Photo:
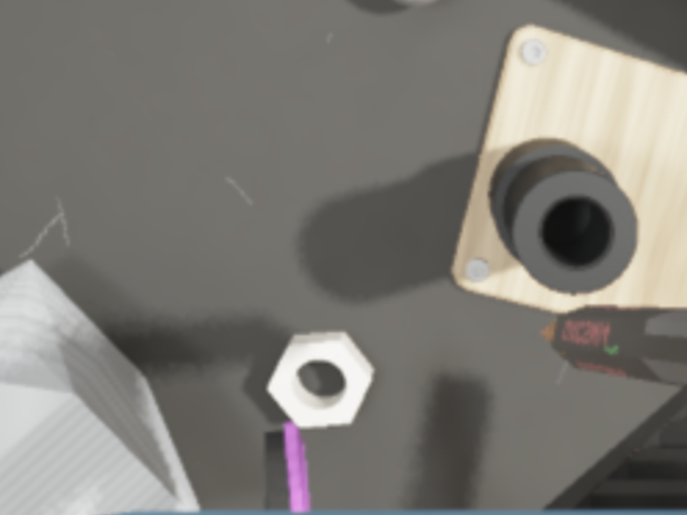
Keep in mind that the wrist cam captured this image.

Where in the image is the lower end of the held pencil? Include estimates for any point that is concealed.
(544, 332)

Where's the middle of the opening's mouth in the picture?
(576, 233)

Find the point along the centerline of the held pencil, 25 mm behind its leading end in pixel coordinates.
(595, 337)

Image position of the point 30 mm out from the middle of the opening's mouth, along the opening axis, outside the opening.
(597, 260)

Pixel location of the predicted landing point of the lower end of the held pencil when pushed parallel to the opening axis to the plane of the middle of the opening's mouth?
(540, 321)

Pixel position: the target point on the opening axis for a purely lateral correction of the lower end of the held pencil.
(582, 241)

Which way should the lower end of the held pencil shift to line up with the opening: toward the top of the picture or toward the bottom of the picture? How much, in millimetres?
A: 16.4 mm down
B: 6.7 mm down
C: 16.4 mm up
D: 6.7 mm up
C

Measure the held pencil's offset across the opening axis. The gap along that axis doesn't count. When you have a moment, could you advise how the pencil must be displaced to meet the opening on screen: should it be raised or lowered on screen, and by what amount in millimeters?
Raised, 16.4 mm

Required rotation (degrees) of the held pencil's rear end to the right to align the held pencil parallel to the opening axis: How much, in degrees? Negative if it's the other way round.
-15

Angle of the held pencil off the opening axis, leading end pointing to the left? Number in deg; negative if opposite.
15

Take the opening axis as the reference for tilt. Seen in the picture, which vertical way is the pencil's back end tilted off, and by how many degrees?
Up, 10°

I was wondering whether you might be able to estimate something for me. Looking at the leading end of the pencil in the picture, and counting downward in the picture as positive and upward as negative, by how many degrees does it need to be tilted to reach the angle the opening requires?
-10°

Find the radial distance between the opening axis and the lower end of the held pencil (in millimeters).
18.0
